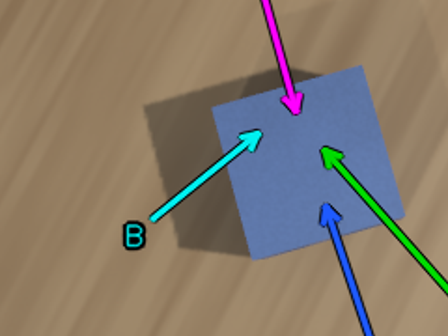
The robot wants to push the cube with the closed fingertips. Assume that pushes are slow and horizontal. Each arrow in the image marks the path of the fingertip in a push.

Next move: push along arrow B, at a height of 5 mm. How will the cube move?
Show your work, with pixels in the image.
The push goes from (153, 218) to (257, 133).
In the image, it goes mostly right.
The center of mass is at (311, 166).
The push's line passes above the center of mass.
Pushing right, above the center of mass, turns it clockwise.
Answer: It slides, and turns clockwise by about 25° (seen from above).
